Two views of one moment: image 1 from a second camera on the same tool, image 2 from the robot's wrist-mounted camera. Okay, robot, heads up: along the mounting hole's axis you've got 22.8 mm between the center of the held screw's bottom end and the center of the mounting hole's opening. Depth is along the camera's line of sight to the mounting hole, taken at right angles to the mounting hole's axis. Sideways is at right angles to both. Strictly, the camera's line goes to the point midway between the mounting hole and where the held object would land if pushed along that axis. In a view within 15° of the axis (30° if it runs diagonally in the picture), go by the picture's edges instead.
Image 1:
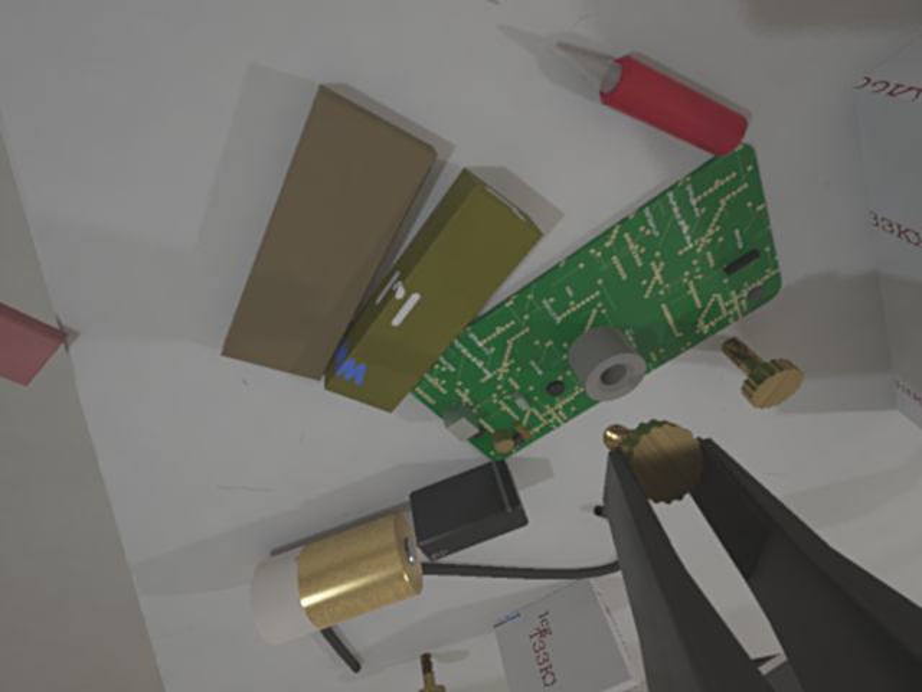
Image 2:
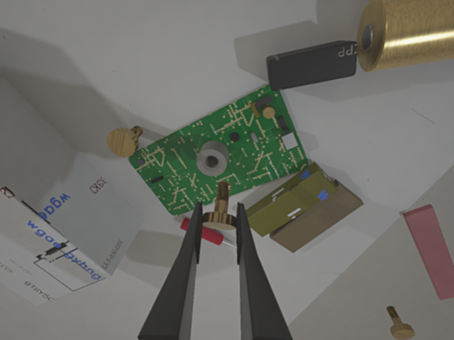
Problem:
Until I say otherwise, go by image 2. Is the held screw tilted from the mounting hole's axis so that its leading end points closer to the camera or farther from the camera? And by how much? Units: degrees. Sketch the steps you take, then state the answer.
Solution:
If it were straight, the held screw would be seen about 34° from end-on
It's seen about 69° from end-on
Its tail end leans 69 - 34 = 35° farther from the camera, so its leading end points closer to the camera
Answer: Closer, 35°
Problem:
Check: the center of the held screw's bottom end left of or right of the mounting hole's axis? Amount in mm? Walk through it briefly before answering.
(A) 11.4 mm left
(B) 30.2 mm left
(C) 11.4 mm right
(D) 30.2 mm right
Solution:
Leading end at [224, 183], mounting hole at [211, 163]
Gap along the axis ≈ 22.8 mm
Pushed straight in, it lands at [228, 165]
Its miss has a component of 16.7 px right
Scale that way ≈ 1.46 px/mm
Offset = 16.7 / 1.46 = 11.4 mm
Answer: C
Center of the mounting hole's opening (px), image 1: [615, 378]
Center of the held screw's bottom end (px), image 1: [614, 437]
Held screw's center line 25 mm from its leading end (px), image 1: [665, 463]
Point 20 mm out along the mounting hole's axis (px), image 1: [647, 423]
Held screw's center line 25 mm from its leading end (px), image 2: [218, 224]
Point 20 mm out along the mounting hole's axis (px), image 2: [206, 178]
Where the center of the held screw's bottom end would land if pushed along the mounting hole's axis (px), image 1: [582, 383]
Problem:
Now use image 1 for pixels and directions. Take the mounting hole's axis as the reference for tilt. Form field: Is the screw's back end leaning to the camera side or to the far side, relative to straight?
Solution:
The back end leans 31° to the camera side.
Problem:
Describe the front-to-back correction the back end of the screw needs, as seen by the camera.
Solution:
Leaning away from the camera
